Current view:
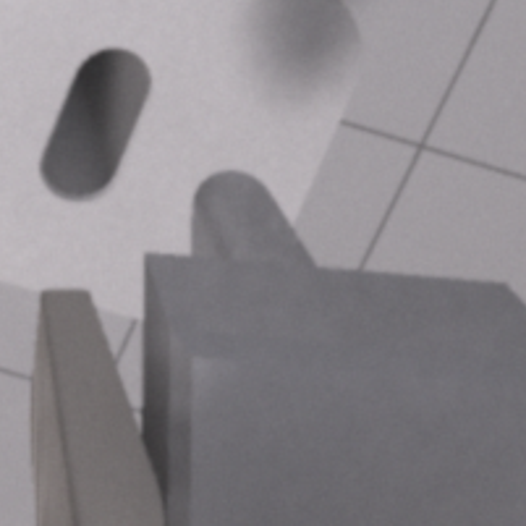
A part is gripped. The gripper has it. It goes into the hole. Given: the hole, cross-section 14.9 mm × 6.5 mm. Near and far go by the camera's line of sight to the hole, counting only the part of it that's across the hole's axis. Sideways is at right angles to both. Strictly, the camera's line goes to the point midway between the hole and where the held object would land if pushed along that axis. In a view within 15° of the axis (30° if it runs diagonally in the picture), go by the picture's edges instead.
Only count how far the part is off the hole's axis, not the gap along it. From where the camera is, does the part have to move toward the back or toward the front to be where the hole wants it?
front

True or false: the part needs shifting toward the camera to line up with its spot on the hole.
True

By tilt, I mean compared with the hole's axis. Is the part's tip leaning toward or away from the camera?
It's leaning away from the camera.

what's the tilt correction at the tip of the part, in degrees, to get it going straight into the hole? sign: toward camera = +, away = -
+19.6°

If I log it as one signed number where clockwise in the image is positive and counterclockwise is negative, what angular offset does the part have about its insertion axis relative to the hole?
-16.2°

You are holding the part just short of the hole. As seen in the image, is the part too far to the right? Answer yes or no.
Yes

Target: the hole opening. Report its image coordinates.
[97, 125]

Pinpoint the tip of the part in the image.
[230, 261]

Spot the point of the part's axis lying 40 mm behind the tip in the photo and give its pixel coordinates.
[354, 513]

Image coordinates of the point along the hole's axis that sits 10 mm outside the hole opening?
[122, 196]

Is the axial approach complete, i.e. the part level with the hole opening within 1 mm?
no

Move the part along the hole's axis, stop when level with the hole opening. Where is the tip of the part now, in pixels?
[186, 158]
